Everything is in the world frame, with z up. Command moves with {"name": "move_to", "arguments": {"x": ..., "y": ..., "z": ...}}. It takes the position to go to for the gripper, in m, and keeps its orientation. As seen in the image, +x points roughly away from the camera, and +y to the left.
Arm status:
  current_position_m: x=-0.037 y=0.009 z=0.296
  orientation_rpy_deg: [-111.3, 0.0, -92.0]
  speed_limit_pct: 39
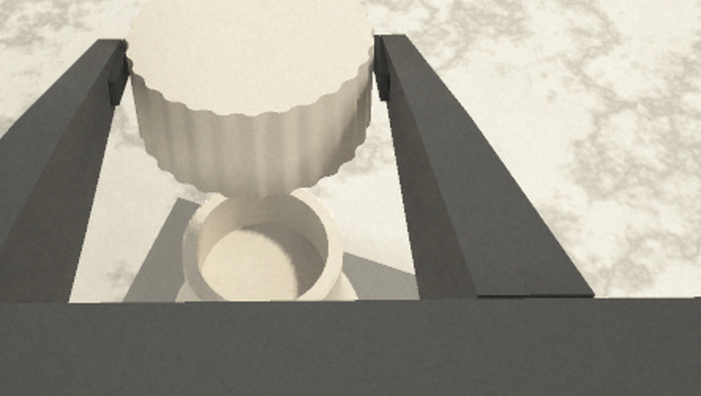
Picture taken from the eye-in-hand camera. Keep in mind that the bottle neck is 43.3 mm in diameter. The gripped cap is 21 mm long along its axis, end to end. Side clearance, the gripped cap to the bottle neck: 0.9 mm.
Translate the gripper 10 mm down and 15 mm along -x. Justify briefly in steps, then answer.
Now at x=-0.037 y=0.009 z=0.296
Move by x=-0.015 y=0.000 z=-0.010
x: -0.037 - 0.015 = -0.052
y: 0.009 + 0.000 = 0.009
z: 0.296 - 0.010 = 0.286
Answer: {"name": "move_to", "arguments": {"x": -0.052, "y": 0.009, "z": 0.286}}

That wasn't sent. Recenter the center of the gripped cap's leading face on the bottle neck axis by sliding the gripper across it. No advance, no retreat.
{"name": "move_to", "arguments": {"x": -0.032, "y": 0.009, "z": 0.296}}
